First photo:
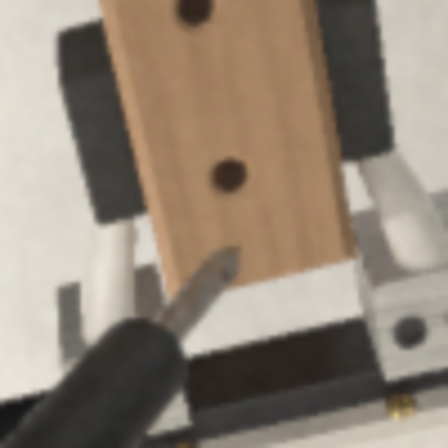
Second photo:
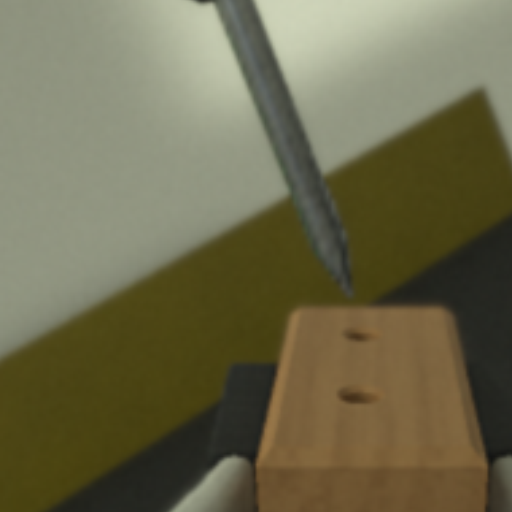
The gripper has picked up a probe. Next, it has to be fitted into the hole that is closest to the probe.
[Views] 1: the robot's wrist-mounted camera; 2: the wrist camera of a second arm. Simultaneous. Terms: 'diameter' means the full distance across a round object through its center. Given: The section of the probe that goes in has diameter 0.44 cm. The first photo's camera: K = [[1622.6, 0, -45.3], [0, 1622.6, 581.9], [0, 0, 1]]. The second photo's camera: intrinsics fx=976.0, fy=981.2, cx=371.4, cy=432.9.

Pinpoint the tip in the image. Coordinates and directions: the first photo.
[238, 247]

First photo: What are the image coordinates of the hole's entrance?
[231, 177]

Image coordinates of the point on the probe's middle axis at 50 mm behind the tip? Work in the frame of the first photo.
[104, 406]

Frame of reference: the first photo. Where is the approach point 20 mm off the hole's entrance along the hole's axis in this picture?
[243, 227]

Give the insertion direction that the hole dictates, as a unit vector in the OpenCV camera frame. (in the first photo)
[0.06, -0.53, 0.84]

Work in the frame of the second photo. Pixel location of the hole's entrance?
[360, 394]

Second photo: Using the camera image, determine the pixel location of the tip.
[350, 296]

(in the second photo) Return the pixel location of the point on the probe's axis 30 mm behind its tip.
[252, 48]

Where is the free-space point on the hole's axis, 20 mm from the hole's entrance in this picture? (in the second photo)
[359, 244]

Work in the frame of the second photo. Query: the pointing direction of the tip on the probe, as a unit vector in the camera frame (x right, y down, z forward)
[0.36, 0.87, 0.33]

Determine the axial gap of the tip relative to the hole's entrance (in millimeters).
14.8 mm

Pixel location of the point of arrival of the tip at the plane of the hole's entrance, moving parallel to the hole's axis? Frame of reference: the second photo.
[351, 408]

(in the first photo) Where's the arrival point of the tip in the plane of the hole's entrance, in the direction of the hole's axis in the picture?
[229, 209]

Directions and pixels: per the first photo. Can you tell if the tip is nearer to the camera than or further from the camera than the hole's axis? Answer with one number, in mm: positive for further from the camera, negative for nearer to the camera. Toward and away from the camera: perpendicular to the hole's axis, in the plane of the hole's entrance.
4.4

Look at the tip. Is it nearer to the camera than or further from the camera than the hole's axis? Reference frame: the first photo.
Further

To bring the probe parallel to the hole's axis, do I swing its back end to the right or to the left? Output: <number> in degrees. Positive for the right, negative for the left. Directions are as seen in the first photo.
20.8

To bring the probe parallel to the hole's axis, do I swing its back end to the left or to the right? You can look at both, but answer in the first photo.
Right
